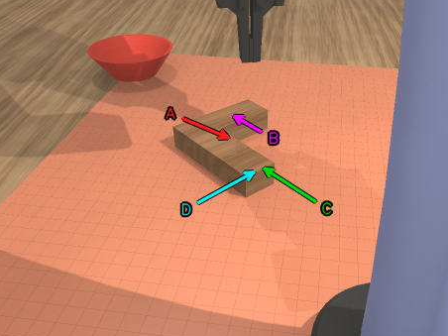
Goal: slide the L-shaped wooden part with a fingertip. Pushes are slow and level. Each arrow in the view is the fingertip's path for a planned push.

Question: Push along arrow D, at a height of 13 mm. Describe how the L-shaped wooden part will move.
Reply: It slides, and turns counterclockwise by about 15° (seen from above).
